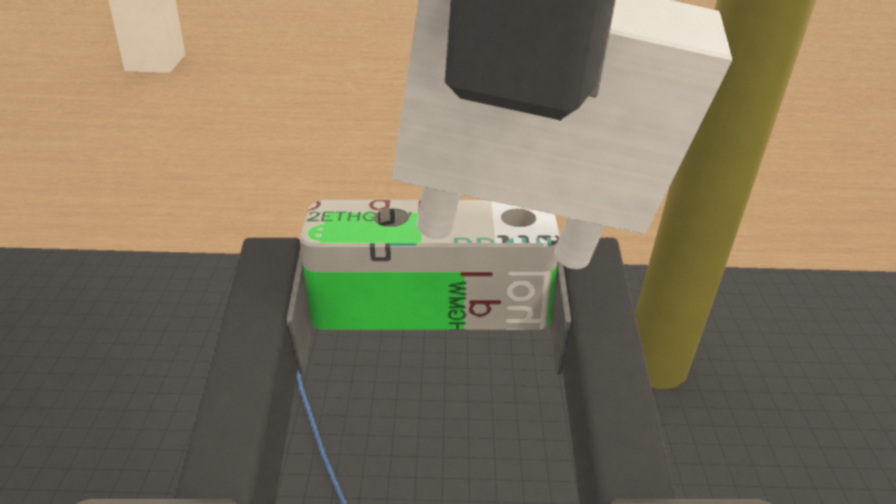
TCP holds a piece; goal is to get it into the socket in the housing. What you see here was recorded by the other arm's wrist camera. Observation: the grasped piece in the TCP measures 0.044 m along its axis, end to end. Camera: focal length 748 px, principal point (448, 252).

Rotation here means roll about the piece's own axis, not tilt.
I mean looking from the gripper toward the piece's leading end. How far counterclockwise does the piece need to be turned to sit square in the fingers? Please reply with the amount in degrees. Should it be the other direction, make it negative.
-18

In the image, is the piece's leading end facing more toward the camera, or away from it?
away

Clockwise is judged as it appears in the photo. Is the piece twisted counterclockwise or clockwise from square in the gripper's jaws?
counterclockwise

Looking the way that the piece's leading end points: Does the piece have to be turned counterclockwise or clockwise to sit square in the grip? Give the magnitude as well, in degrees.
clockwise, 18°
